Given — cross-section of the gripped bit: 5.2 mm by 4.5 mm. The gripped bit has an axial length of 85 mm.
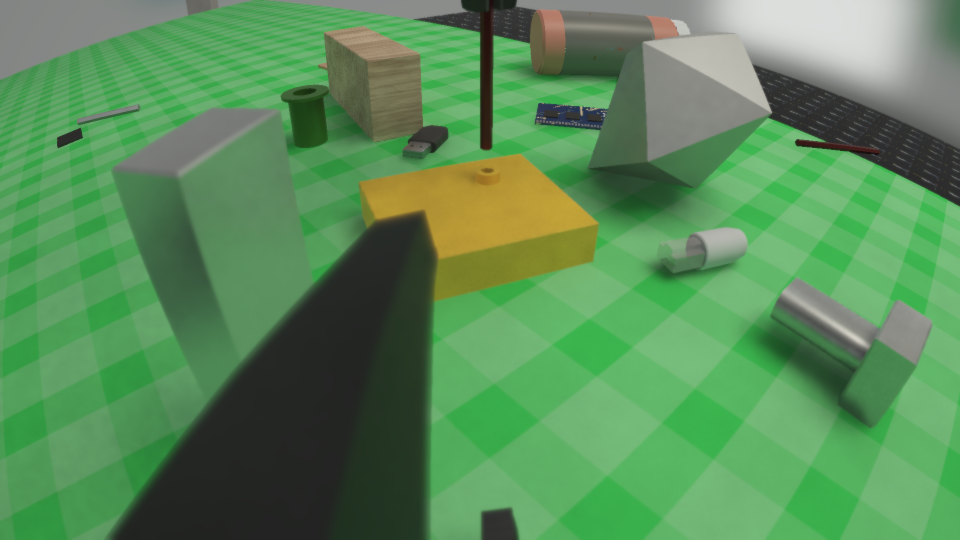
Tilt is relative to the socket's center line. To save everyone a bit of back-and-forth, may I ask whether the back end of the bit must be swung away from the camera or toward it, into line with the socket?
Toward

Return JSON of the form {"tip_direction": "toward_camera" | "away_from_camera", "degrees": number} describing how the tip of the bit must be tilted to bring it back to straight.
{"tip_direction": "away_from_camera", "degrees": 2}

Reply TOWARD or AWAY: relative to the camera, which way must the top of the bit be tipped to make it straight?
TOWARD

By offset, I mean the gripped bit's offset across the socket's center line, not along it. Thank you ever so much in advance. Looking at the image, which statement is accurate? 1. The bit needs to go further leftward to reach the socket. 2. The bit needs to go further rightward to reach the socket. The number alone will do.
2
